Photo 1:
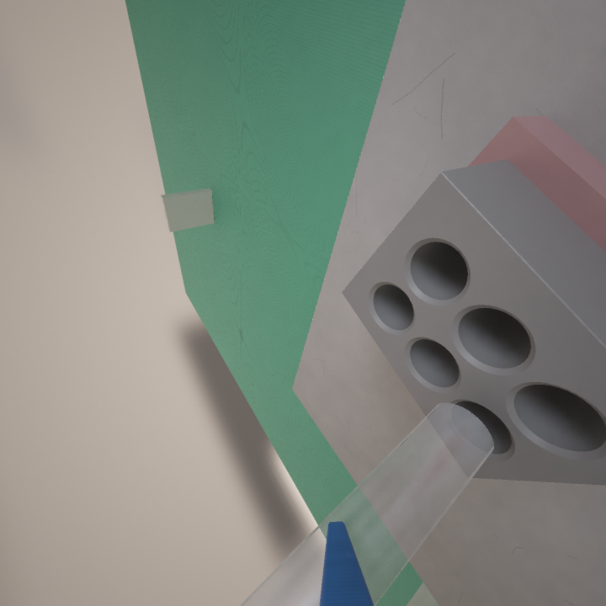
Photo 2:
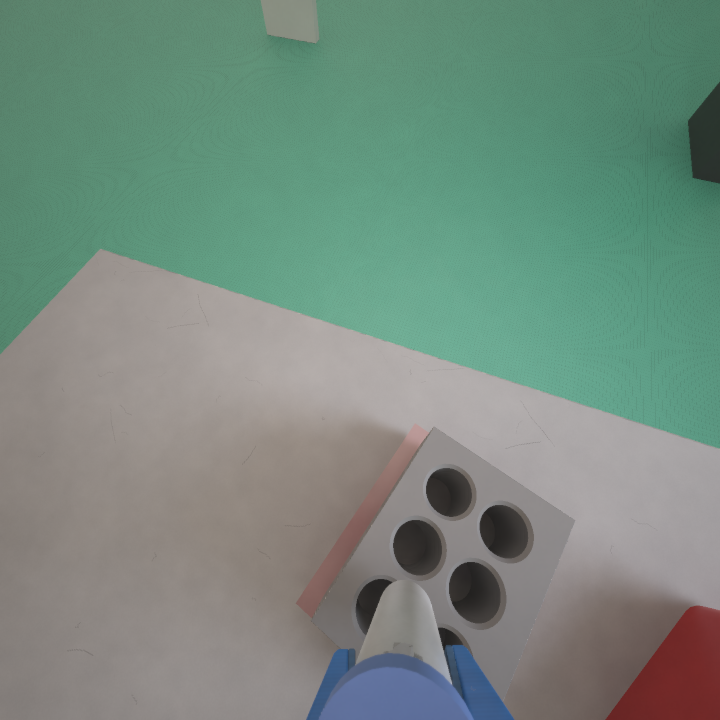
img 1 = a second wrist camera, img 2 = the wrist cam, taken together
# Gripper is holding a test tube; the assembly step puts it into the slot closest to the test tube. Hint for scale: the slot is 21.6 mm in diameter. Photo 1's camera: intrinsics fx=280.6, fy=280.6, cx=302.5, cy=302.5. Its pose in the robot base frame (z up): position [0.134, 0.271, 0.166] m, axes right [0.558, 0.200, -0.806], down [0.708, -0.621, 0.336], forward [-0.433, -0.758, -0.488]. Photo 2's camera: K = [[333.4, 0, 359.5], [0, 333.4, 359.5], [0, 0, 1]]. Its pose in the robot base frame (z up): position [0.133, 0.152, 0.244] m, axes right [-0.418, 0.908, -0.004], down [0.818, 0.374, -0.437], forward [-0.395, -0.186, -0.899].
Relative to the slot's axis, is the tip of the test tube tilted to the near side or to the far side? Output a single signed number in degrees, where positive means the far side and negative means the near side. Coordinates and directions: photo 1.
-7

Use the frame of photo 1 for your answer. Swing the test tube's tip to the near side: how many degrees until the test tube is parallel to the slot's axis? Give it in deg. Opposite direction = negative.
-7

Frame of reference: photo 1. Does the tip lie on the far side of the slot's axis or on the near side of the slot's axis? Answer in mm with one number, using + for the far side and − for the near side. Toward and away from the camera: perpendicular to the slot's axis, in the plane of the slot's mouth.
-8
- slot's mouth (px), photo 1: (476, 429)
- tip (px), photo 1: (463, 426)
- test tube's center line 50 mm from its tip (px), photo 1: (365, 538)
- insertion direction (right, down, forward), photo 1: [0.81, -0.34, 0.49]
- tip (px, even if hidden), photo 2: (405, 611)
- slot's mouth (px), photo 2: (381, 610)
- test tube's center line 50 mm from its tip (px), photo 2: (403, 659)
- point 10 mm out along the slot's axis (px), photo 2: (383, 617)
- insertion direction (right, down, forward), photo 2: [0.00, 0.44, 0.90]
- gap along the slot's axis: 10 mm
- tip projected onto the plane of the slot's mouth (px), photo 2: (402, 605)
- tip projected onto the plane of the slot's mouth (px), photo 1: (477, 411)
